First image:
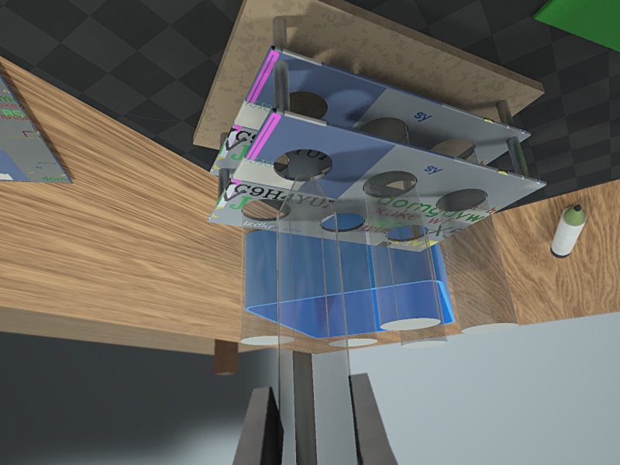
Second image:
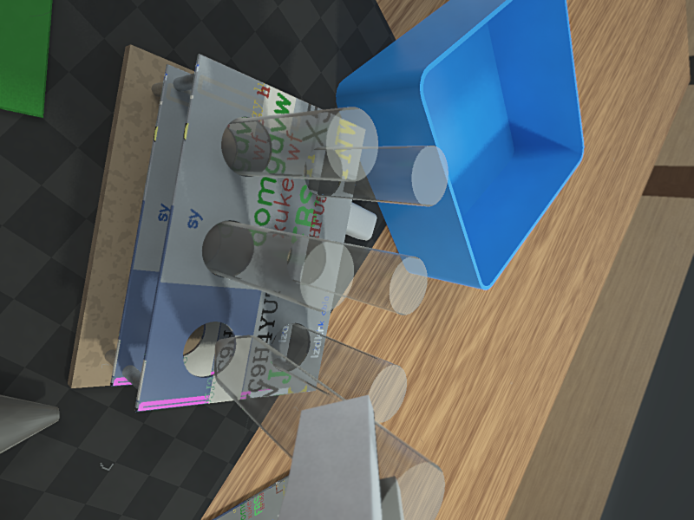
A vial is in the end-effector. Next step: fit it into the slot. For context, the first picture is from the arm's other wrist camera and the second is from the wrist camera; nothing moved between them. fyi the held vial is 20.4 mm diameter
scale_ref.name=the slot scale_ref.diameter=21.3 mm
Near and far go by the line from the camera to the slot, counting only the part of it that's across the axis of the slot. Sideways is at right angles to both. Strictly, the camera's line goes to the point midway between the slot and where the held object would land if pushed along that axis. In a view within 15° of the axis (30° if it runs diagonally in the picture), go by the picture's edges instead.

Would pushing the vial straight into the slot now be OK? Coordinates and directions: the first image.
No. Tilt the vial's back end 7° away from the camera, pivoting on its tip. Move the vial 4 mm towards the camera. Then slide it straight in.
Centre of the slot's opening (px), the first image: [303, 166]
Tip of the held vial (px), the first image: [304, 175]
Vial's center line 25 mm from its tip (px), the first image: [307, 234]
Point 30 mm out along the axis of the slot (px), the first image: [307, 244]
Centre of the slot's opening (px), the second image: [210, 349]
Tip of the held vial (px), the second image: [221, 345]
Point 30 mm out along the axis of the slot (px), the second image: [255, 376]
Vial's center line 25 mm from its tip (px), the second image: [251, 371]
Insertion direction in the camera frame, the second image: [-0.69, -0.16, 0.71]
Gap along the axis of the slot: 1 mm
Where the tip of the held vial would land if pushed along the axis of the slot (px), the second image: [219, 344]
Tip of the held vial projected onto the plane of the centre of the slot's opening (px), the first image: [304, 172]
